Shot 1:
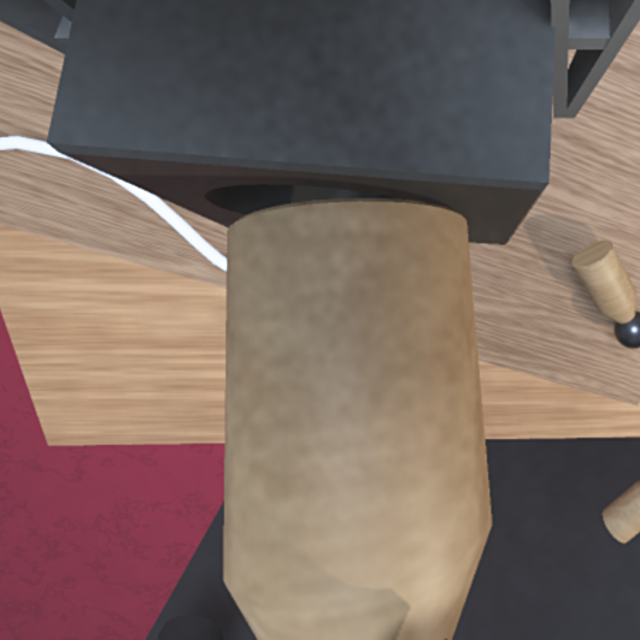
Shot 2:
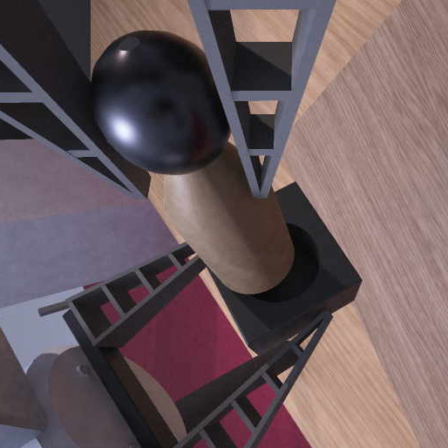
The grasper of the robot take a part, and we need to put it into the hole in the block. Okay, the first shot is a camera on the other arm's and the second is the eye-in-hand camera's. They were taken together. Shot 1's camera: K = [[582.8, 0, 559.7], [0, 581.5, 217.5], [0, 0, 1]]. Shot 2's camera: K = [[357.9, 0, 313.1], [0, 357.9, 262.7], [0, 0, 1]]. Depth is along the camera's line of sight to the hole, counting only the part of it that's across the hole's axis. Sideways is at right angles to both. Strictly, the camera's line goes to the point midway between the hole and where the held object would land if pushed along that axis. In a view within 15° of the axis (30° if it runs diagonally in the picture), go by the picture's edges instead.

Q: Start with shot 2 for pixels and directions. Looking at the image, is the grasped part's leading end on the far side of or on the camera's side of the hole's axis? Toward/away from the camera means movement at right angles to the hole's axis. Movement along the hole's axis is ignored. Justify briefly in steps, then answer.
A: Shot 2: leading end at (254, 257), hole at (276, 260)
Shot 1: leading end at (354, 227), hole at (335, 212)
Let g be the gap along the axis, d the offset away from shot 2's camera, and s the offset to the right in shot 2
s ≈ -6.5 mm
In shot 2 it looks 2.8 mm out along the axis: 0.38 g + 0.92 d + 0.07 s = 2.8
In shot 1 it looks 1.6 mm out along the axis: 0.98 g + 0.17 s = 1.6
Solving: g = 2.8 mm, d = 2.4 mm
Final answer: Far side

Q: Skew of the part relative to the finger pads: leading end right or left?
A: Right

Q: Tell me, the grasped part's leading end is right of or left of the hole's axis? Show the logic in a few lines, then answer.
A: Leading end at (254, 257), hole at (276, 260)
Gap along the axis ≈ 2.7 mm
Pushed straight in, it lands at (256, 260)
Its miss has a component of 19.5 px left
Scale that way ≈ 3.02 px/mm
Offset = 19.5 / 3.02 = 6.5 mm
Final answer: Left

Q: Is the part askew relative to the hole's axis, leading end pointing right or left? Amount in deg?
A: Right, 5°

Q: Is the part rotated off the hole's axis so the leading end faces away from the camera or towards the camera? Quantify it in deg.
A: Towards, 7°

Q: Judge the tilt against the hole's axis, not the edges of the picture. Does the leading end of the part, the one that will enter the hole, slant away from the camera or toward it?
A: toward
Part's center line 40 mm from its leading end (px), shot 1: (369, 602)
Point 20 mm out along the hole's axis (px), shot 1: (317, 372)
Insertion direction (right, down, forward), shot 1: [0.04, -0.98, 0.19]
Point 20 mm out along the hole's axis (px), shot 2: (270, 234)
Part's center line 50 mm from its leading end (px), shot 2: (188, 144)
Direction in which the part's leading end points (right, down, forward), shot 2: [0.12, 0.44, 0.89]
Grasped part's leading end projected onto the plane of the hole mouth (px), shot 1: (357, 205)

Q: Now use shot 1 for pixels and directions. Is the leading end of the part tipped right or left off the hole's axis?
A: Left

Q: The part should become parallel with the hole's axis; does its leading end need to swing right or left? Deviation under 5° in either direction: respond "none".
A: Right

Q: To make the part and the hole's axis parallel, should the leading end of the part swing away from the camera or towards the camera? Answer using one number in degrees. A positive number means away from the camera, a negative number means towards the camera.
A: -5
